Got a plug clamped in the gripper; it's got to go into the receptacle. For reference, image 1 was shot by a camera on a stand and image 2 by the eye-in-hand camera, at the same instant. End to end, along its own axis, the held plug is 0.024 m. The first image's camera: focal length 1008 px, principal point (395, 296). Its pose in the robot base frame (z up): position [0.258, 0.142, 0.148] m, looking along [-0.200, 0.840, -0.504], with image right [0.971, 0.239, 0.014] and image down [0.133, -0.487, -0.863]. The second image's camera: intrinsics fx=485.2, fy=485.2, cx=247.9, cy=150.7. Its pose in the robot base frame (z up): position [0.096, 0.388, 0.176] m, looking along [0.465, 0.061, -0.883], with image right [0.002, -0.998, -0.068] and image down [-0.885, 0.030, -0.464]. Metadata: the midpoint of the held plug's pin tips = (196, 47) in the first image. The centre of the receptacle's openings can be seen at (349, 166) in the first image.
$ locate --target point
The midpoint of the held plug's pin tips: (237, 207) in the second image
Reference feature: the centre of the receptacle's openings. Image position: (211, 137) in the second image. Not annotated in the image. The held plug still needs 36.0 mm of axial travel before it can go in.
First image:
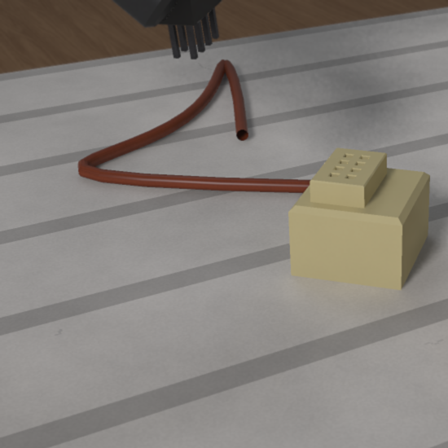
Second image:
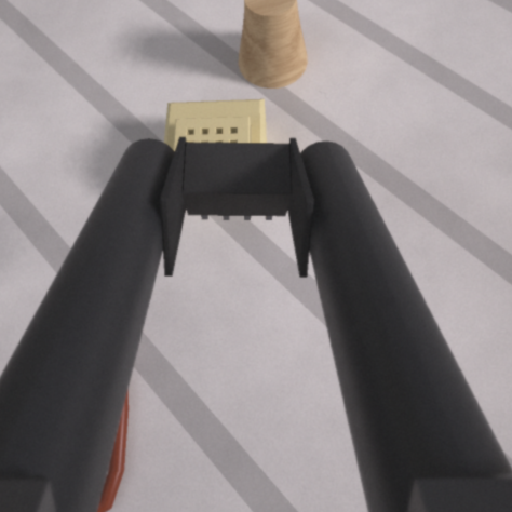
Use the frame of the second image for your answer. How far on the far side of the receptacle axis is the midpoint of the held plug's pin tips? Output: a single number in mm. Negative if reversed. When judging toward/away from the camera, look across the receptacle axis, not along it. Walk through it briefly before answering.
The second image: bottom at (237, 207), receptacle at (211, 137)
The first image: bottom at (196, 47), receptacle at (349, 166)
Let g be the gap along the axis, d the offset away from the second image's camera, and s the offset to the right in the second image
s ≈ 1.9 mm
In the second image it looks -18.0 mm out along the axis: 0.51 g + 0.86 d - 0.01 s = -18.0
In the first image it looks 32.8 mm out along the axis: 0.92 g - 0.01 d - 0.39 s = 32.8
Solving: g = 36.0 mm, d = -42.3 mm
Final answer: -42.3
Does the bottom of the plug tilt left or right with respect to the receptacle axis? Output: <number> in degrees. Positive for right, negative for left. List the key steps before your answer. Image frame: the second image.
Bottom at (237, 207)
20 mm back along its center line: (237, 175)
If it were straight, that would be at (228, 171)
The difference has a component of 7.8 px right
At about 4.87 px/mm, that's 7.8 / 4.87 = 1.6 mm
Its upper end leans asin(1.6 / 20) = 5° that way, so its bottom points left
Final answer: -5
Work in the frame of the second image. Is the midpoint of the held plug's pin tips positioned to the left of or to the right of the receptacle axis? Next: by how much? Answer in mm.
right, 1.9 mm
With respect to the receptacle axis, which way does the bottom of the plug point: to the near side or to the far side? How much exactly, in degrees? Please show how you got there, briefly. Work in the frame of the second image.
If it were straight, the plug would be seen about 22° from end-on
It's seen about 19° from end-on
Its upper end leans 22 - 19 = 3° to the near side, so its bottom points to the far side
Final answer: far side, 3°
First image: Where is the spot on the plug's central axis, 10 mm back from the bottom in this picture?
(191, 12)
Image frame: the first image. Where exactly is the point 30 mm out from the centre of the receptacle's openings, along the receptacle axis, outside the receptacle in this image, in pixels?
(348, 67)
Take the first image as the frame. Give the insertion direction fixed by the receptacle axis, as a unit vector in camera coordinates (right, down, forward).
[-0.01, 0.86, 0.50]
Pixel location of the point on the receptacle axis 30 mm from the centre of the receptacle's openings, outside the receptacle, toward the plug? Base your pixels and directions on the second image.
(197, 86)
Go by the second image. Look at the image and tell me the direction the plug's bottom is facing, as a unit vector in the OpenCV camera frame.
[-0.03, 0.43, 0.90]
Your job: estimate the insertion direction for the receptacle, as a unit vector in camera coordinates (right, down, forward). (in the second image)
[0.07, 0.46, 0.88]
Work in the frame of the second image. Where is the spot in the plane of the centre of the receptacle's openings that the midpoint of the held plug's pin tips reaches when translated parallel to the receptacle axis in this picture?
(247, 249)
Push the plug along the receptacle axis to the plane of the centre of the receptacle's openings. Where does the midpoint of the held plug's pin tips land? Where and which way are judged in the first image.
(207, 167)
